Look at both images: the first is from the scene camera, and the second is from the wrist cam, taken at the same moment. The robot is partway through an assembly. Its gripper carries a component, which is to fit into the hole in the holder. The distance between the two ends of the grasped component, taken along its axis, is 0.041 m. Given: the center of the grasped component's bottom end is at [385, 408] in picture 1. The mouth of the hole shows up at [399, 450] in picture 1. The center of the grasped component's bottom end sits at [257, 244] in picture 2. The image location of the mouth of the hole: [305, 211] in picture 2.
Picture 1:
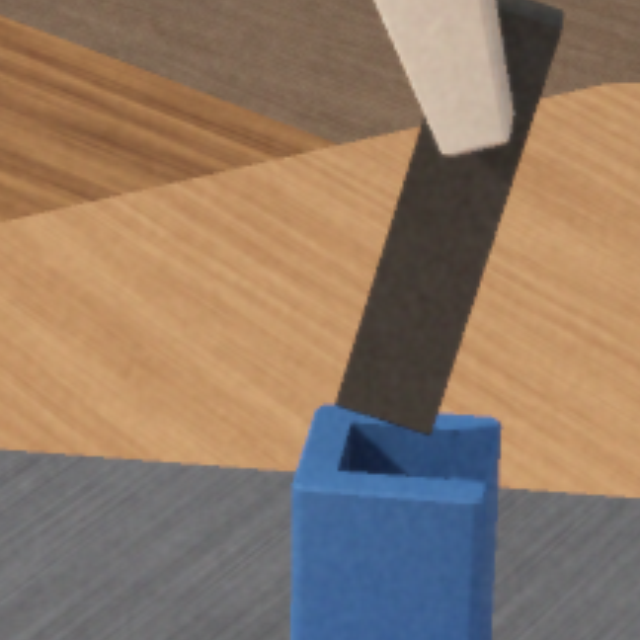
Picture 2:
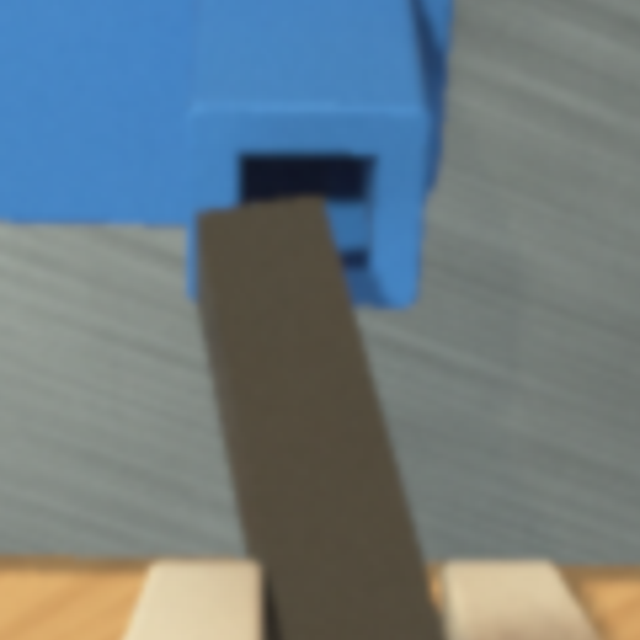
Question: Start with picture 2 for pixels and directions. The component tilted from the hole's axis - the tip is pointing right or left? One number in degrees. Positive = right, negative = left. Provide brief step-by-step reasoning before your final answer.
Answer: Tip at [257, 244]
30 mm back along its center line: [337, 586]
If it were straight, that would be at [254, 512]
The difference has a component of 82.6 px right
At about 15.69 px/mm, that's 82.6 / 15.69 = 5.3 mm
Its tail end leans asin(5.3 / 30) = 10° that way, so its tip points left
Answer: -10
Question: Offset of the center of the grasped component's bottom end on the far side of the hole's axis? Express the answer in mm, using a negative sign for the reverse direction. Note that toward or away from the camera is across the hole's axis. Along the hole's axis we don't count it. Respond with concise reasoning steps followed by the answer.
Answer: Picture 2: tip at [257, 244], hole at [305, 211]
Picture 1: tip at [385, 408], hole at [399, 450]
Let g be the gap along the axis, d the offset away from picture 2's camera, and s the offset to the right in picture 2
s ≈ -3.9 mm
In picture 2 it looks 2.4 mm out along the axis: 0.54 g + 0.84 d + 0.02 s = 2.4
In picture 1 it looks 4.1 mm out along the axis: 0.9 g - 0.03 d + 0.44 s = 4.1
Solving: g = 6.4 mm, d = -1.2 mm
Answer: -1.2
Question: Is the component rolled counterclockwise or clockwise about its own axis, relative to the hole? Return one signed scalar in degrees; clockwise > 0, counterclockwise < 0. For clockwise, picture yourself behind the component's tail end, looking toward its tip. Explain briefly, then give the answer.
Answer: Across its tip, its midline runs from [194, 251] to [319, 236]
Matched to the hole, that would run from [194, 250] to [319, 237]
So it's rolled about 1° counterclockwise
Answer: -1
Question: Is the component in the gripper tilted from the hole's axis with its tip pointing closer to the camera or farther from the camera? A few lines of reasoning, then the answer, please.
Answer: If it were straight, the component would be seen about 34° from end-on
It's seen about 49° from end-on
Its tail end leans 49 - 34 = 15° farther from the camera, so its tip points closer to the camera
Answer: closer
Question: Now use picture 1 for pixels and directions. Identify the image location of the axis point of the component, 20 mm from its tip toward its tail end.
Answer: [446, 215]
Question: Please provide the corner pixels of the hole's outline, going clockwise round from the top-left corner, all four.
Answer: [351, 422], [459, 430], [448, 479], [337, 471]
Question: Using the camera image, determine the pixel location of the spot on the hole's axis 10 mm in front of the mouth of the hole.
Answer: [401, 359]
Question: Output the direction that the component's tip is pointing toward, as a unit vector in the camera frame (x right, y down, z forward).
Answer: [-0.30, 0.87, 0.39]
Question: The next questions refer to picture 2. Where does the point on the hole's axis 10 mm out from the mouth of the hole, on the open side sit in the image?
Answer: [308, 283]
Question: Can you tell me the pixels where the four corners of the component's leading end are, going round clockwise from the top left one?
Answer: [193, 208], [321, 193], [316, 278], [194, 293]
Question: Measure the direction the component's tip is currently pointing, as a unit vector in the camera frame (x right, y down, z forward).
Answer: [-0.18, -0.67, 0.72]
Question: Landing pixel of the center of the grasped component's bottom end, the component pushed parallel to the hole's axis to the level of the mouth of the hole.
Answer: [257, 199]
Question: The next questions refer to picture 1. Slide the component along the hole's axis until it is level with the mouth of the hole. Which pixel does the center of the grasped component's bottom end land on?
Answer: [384, 467]
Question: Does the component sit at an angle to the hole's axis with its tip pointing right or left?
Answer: left
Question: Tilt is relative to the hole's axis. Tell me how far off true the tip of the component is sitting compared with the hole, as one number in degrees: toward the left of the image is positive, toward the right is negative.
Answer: 16°
